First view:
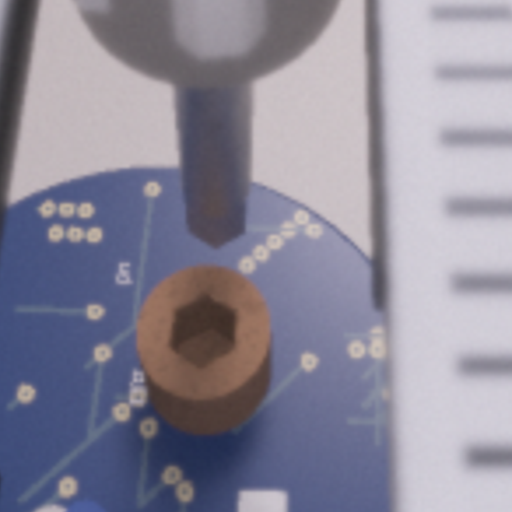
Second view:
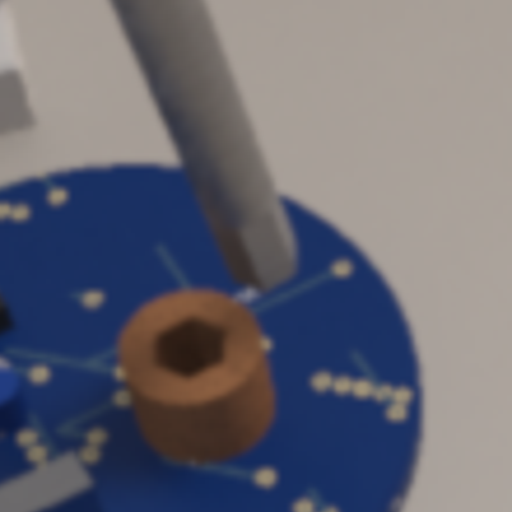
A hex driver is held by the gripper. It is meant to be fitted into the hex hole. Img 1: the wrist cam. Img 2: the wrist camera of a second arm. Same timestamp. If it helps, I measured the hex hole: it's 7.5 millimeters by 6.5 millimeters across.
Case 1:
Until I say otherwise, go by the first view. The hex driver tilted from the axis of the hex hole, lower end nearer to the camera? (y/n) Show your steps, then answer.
If it were straight, the hex driver would be seen about 28° from end-on
It's seen about 19° from end-on
Its top leans 28 - 19 = 9° nearer to the camera, so its lower end points further from the camera
So: No

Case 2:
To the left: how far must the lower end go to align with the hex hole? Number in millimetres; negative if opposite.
2.7

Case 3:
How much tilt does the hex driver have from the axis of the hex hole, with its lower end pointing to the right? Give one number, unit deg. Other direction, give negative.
-1

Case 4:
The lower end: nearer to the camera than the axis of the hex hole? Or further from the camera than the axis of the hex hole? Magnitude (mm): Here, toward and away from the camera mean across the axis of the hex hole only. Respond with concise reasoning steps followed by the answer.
The first view: lower end at (217, 217), hex hole at (203, 329)
The second view: lower end at (265, 264), hex hole at (189, 346)
Let g be the gap along the axis, d the offset away from the first view's camera, and s the offset to the right in the first view
s ≈ 2.7 mm
In the first view it looks 10.3 mm out along the axis: 0.4 g + 0.91 d - 0.02 s = 10.3
In the second view it looks 5.5 mm out along the axis: 0.67 g + 0.34 d - 0.66 s = 5.5
Solving: g = 6.6 mm, d = 8.5 mm
So: Further, 8.5 mm
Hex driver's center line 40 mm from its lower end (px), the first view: (212, 46)
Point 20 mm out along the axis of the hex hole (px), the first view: (191, 235)
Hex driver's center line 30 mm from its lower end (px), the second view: (171, 32)
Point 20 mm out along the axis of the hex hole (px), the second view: (148, 190)
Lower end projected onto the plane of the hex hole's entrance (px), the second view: (275, 314)
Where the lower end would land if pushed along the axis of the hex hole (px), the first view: (220, 247)
